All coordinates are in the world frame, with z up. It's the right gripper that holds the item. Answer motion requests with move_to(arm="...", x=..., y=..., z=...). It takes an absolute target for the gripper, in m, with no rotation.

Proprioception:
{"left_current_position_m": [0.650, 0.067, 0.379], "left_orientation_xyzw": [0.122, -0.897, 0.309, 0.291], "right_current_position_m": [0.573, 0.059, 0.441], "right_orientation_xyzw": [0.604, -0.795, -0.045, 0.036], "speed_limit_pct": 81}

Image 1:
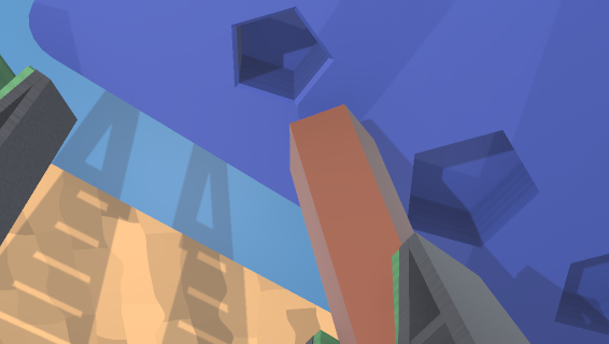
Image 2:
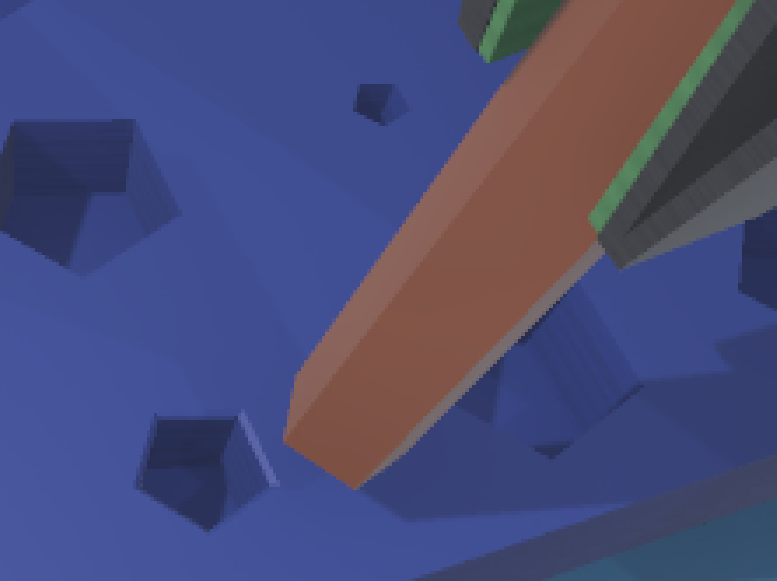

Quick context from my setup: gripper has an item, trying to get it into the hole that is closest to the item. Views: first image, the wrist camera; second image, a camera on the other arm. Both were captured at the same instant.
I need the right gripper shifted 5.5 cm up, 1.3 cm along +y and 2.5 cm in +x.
move_to(arm="right", x=0.598, y=0.072, z=0.496)
